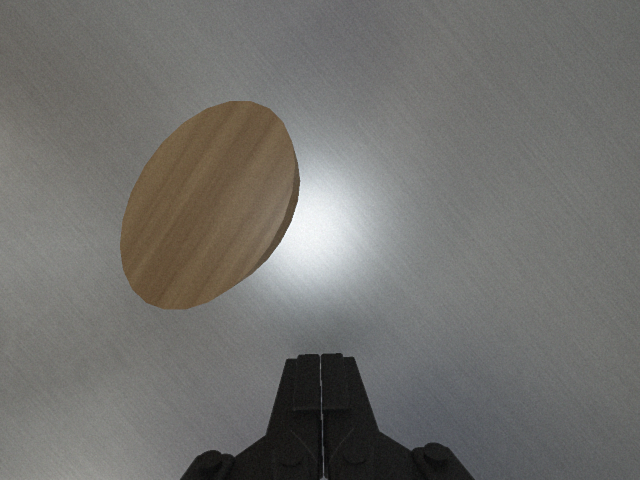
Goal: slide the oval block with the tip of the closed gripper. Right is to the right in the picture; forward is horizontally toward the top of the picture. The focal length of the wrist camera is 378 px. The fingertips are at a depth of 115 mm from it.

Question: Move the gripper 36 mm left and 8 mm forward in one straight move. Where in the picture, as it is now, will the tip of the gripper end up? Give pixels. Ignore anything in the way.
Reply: (203, 357)

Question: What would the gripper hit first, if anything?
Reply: Nothing

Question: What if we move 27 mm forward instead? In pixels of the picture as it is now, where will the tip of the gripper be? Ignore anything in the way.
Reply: (320, 295)

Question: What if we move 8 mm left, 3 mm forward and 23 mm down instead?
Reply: (297, 349)

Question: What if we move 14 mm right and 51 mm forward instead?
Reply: (366, 216)

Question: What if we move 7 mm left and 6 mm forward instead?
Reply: (297, 364)
